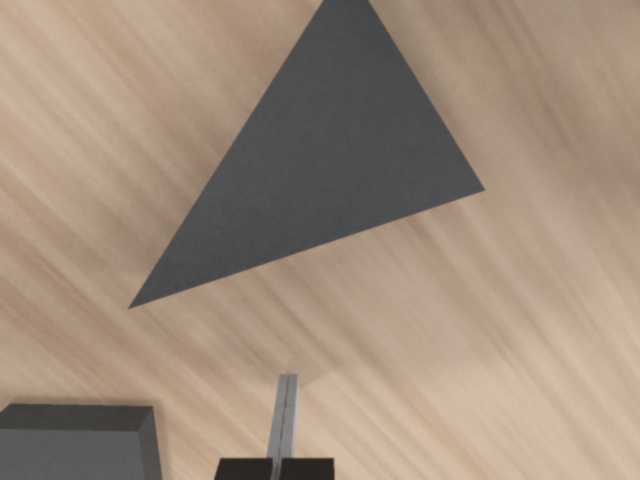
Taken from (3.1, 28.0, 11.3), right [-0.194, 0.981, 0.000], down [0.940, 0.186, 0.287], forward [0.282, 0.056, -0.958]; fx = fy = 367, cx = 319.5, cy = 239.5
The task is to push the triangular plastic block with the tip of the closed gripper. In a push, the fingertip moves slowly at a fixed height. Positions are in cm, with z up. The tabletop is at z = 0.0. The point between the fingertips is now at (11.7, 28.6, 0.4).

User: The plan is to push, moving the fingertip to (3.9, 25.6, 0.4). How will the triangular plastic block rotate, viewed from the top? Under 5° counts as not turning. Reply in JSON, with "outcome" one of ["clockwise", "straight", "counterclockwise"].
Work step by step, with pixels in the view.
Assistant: The push goes from (289, 385) to (232, 144).
In the view, it goes mostly up.
The center of mass is at (312, 166).
The push's line passes left of the center of mass.
Pushing up, left of the center of mass, turns it clockwise.
Answer: {"outcome": "clockwise"}

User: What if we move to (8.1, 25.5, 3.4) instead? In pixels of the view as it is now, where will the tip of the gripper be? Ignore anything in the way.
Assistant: (178, 324)

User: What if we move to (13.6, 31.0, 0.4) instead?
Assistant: (343, 439)
